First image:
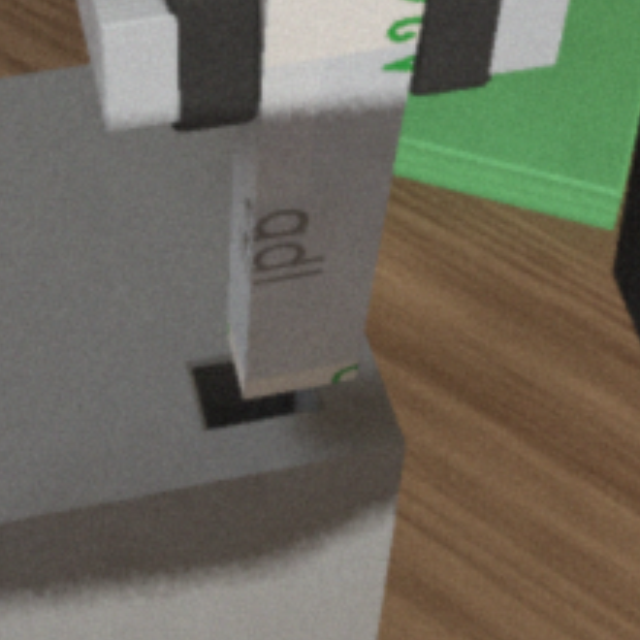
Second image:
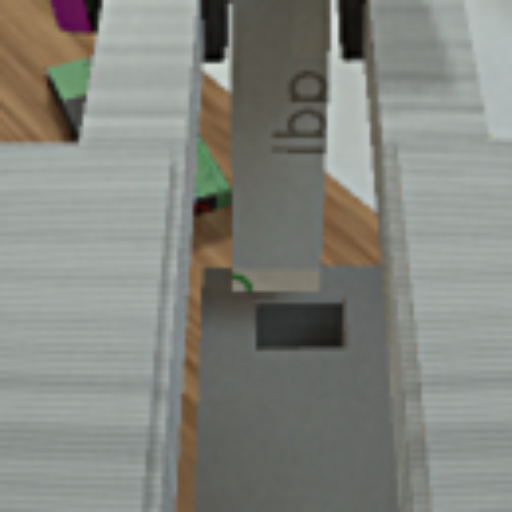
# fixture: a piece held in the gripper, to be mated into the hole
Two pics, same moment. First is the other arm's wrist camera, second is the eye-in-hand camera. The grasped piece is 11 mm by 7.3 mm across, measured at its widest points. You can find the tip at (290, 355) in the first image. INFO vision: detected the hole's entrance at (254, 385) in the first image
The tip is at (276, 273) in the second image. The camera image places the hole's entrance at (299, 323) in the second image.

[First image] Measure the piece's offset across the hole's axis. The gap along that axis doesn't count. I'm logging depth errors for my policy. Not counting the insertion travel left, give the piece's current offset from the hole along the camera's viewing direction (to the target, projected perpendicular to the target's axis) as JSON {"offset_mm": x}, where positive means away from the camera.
{"offset_mm": -1.4}
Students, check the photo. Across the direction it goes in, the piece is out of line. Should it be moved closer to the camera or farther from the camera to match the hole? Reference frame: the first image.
Farther
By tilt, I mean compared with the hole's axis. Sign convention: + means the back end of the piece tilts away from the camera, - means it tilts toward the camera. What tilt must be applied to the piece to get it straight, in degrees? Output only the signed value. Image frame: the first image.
+9
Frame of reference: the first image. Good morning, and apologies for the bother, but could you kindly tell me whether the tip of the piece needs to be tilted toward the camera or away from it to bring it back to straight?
Toward
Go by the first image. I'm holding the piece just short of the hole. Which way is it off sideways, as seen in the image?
Right.
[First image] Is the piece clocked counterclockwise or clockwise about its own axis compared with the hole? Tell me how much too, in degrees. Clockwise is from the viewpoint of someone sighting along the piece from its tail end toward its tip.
Clockwise, 1°
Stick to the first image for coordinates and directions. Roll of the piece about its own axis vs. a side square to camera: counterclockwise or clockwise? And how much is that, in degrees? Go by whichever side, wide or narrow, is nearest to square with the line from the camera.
Counterclockwise, 19°
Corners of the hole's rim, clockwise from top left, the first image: (191, 364), (298, 345), (318, 406), (207, 427)
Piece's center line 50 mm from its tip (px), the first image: (325, 26)
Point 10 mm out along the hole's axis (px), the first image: (256, 324)
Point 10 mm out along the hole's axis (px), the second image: (299, 273)
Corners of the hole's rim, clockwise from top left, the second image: (255, 301), (341, 299), (344, 345), (255, 347)
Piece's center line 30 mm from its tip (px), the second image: (279, 73)
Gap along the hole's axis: 7.3 mm
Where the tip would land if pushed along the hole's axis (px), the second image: (276, 309)
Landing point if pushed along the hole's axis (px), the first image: (288, 399)
